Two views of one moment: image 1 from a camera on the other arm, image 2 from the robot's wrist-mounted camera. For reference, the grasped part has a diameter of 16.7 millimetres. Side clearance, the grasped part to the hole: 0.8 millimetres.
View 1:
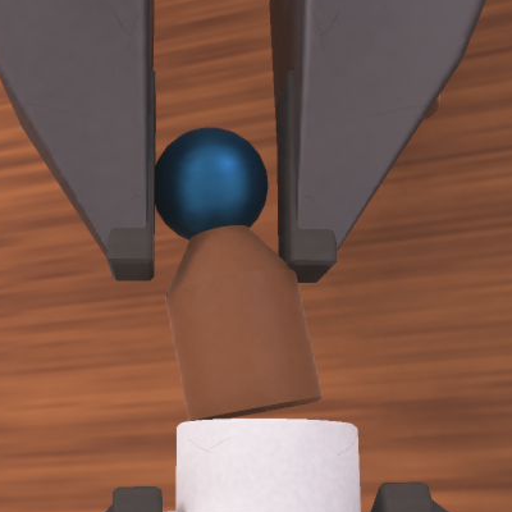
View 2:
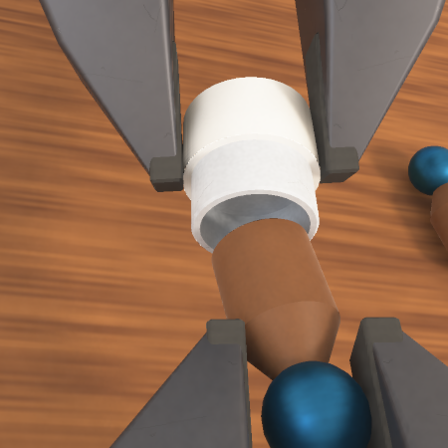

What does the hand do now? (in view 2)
Swing the grasped part's rear end 11.5 degrees left and 2.1 degrees away from the camera, pivoting on its leading end. Move the grasped part 4 mm towards the camera. Then guide it straight in.
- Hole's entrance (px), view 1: (265, 425)
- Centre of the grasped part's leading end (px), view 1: (255, 412)
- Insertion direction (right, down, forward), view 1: [-0.02, 0.97, -0.22]
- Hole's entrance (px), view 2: (254, 228)
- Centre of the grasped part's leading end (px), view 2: (259, 249)
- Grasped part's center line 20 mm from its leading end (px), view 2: (295, 355)
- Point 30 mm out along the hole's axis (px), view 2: (268, 407)
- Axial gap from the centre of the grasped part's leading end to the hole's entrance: 2 mm
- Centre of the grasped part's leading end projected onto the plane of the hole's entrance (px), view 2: (258, 240)
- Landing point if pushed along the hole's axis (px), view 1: (256, 427)
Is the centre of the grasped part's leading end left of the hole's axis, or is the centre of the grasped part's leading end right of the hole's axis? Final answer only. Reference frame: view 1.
Left
